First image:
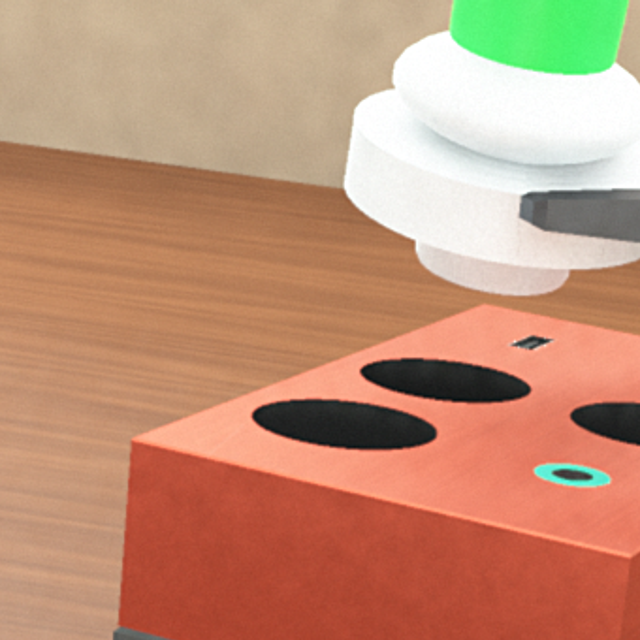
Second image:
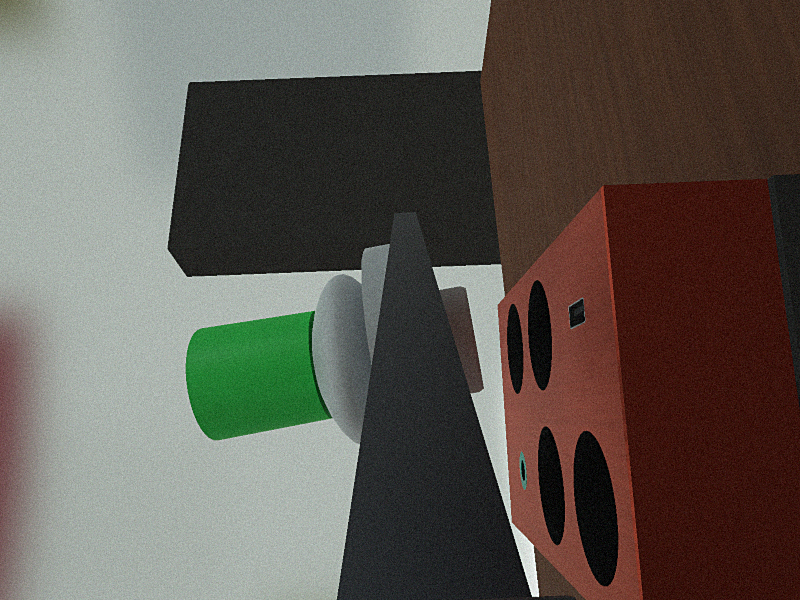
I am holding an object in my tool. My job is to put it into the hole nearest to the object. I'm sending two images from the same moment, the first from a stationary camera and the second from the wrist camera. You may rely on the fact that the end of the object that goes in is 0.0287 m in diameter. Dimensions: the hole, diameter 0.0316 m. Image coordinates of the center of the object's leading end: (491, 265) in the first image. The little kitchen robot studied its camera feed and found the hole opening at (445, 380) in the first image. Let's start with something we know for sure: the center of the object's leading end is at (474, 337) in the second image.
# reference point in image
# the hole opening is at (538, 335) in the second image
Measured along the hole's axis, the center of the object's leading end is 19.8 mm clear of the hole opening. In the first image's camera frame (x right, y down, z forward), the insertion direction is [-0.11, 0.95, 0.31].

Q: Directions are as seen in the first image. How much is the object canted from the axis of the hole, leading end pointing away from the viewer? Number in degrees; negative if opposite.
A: 9
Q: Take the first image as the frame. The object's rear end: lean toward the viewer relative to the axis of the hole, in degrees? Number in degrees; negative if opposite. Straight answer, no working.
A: 9
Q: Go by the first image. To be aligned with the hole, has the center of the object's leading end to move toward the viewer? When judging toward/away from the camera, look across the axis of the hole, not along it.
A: yes
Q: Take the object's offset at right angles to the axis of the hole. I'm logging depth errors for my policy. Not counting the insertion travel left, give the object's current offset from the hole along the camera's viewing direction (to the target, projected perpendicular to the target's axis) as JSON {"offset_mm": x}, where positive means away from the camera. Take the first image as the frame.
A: {"offset_mm": 11}
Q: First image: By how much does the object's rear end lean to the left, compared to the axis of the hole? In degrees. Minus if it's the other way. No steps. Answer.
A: -4
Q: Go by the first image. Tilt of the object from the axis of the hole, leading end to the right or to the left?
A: left
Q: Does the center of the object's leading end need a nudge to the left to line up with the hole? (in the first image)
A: yes
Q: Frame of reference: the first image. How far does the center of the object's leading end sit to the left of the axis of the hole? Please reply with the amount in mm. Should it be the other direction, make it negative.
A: -6
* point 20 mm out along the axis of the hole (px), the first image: (457, 272)
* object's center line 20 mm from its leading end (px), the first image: (510, 162)
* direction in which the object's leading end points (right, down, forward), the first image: [-0.18, 0.88, 0.45]
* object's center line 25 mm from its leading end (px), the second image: (383, 353)
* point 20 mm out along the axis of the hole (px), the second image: (469, 337)
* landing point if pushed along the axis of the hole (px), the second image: (548, 335)
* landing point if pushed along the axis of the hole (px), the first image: (479, 369)
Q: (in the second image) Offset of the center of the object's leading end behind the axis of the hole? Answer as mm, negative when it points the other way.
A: -12
